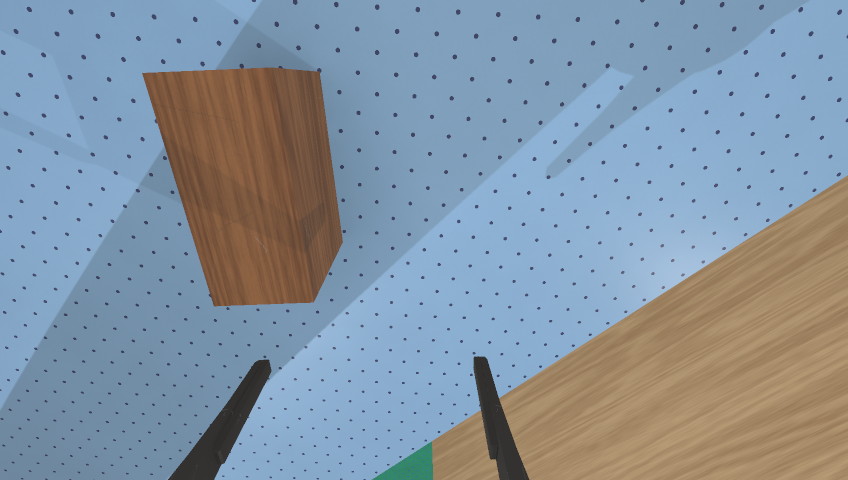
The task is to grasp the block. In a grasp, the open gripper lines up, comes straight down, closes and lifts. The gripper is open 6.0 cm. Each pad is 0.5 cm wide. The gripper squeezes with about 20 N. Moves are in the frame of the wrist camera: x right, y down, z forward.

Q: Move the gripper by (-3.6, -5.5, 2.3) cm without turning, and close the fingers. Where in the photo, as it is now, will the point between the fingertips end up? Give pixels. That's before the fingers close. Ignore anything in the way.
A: (281, 188)

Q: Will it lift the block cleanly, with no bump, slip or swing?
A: Yes.

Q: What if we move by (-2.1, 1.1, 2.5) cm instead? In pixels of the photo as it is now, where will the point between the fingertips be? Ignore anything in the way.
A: (325, 371)

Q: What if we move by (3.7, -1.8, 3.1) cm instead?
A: (480, 288)

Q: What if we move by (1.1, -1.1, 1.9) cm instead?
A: (412, 314)

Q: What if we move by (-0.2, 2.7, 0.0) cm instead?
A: (365, 454)
